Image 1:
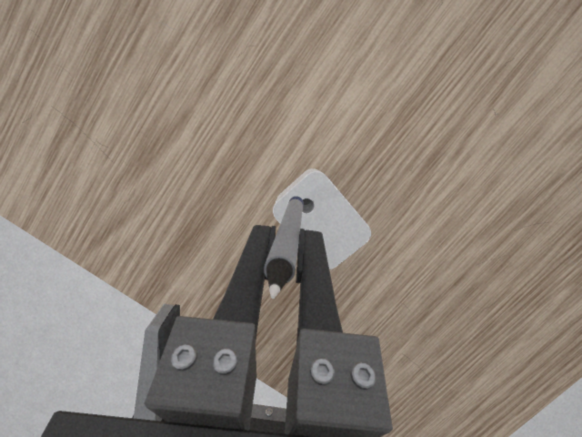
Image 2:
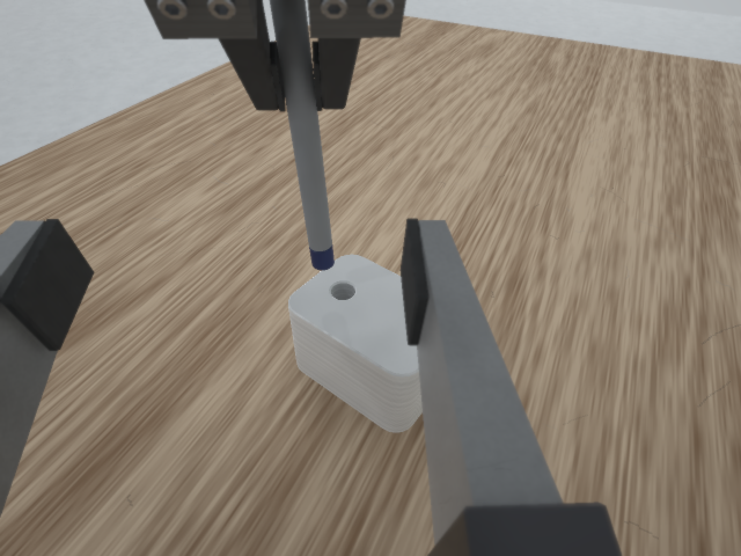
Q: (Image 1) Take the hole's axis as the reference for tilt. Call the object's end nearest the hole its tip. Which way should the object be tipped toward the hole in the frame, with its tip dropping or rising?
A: dropping
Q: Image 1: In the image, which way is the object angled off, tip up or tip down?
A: Tip up
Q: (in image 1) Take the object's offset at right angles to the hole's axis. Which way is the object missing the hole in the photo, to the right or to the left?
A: It's missing it to the left.
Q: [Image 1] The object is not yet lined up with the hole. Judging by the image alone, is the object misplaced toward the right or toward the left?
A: Toward the left
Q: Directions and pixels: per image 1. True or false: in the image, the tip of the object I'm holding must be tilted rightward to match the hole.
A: False
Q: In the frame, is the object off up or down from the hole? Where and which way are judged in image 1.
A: up
